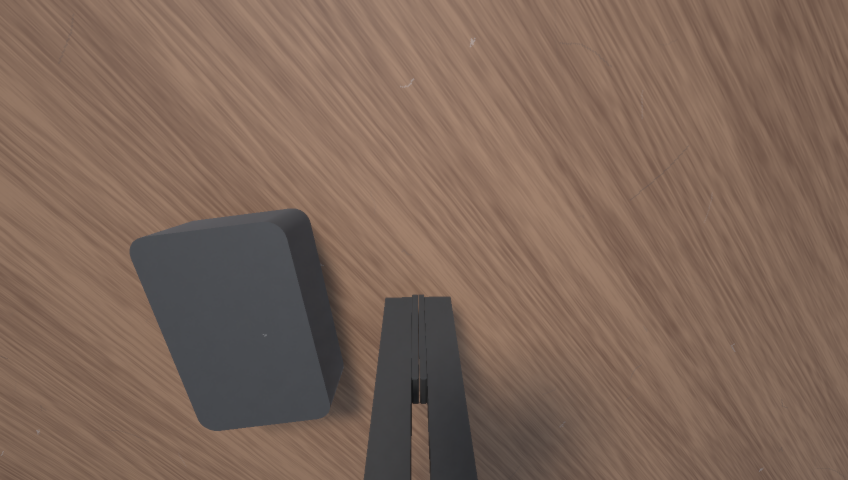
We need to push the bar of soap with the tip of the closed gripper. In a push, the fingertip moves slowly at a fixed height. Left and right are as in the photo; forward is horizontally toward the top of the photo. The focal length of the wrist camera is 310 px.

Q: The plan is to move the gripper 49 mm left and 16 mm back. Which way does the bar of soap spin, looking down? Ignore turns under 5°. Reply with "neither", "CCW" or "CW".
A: CW

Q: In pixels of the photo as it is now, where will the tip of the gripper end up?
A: (295, 343)

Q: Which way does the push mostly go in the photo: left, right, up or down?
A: left

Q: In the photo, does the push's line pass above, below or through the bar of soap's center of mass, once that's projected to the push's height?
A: Below it
